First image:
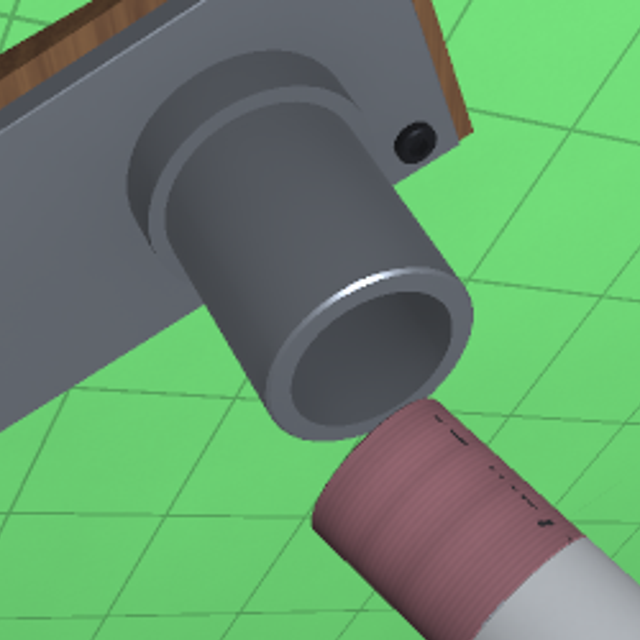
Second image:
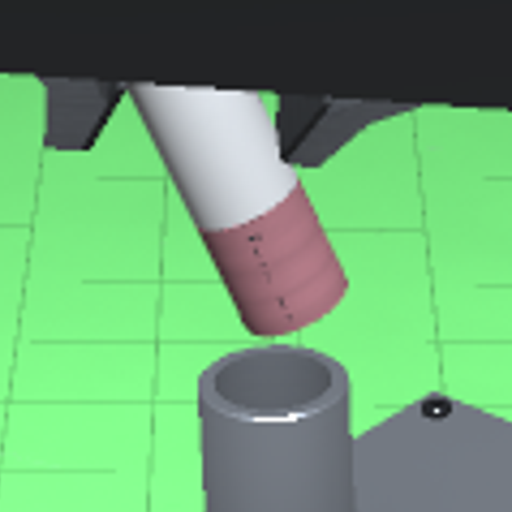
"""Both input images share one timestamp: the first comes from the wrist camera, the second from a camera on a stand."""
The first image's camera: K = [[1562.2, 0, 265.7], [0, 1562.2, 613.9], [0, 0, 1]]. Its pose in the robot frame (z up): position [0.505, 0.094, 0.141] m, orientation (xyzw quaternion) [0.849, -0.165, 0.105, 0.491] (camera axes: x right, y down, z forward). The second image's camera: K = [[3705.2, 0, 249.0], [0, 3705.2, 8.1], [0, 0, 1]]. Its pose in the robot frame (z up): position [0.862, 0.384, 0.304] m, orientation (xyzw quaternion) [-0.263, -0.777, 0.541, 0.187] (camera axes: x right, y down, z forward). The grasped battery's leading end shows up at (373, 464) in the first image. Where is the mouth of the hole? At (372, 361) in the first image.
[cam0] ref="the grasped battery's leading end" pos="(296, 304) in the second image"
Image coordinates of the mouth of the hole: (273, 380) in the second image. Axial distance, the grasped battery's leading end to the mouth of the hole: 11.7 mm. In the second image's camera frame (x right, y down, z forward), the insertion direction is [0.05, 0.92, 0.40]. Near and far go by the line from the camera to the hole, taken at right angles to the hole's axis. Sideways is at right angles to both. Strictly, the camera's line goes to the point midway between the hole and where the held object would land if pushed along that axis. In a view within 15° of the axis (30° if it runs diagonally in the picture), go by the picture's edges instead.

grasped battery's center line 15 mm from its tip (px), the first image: (477, 562)
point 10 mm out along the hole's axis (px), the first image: (415, 427)
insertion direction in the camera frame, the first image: [-0.41, -0.76, 0.50]
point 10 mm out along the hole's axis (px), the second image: (270, 325)
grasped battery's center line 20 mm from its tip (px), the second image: (247, 203)
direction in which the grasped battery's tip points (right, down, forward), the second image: [0.40, 0.84, 0.38]
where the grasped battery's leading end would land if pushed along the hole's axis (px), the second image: (299, 368)
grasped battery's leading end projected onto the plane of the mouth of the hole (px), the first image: (324, 386)
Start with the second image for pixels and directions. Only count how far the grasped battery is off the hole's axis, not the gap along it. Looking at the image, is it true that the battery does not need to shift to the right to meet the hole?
Yes
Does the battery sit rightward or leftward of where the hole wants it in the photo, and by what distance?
Rightward, 4.4 mm
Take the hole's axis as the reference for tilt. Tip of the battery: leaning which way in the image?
Right
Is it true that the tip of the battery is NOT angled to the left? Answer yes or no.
yes
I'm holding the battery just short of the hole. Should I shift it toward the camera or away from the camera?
I should shift it toward the camera.
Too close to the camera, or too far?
Too far.
